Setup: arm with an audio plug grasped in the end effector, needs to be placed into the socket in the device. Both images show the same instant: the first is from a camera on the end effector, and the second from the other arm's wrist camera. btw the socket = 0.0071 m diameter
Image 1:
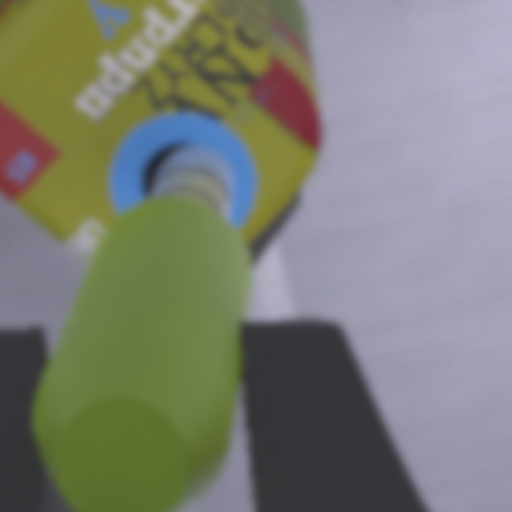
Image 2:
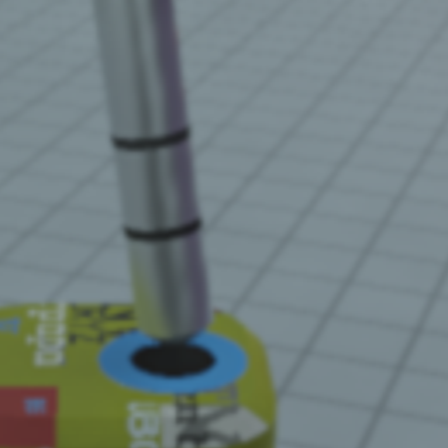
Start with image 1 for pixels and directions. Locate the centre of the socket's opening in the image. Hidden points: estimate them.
[182, 182]
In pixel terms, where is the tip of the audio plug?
[196, 181]
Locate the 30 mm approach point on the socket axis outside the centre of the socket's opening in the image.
[179, 333]
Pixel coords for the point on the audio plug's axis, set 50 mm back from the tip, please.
[149, 359]
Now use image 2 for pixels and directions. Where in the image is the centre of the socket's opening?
[172, 359]
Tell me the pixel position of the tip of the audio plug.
[177, 333]
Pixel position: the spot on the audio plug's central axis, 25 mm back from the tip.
[137, 34]
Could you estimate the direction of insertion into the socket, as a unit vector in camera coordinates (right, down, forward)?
[0.00, 0.94, 0.34]
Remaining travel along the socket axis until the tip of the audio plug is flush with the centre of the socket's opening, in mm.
1.8 mm
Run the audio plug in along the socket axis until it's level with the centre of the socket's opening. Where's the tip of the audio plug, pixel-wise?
[176, 352]
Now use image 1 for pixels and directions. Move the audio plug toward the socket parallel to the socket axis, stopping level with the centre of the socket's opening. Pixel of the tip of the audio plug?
[197, 173]
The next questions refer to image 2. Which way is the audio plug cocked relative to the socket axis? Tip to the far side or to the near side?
Near side
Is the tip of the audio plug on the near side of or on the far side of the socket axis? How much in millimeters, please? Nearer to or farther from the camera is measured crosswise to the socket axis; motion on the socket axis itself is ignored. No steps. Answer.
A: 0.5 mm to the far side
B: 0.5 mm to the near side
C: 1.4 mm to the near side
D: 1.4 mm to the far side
D
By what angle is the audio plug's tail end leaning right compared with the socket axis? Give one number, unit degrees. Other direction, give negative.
-7.9
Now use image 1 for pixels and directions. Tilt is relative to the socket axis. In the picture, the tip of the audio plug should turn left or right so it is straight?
left
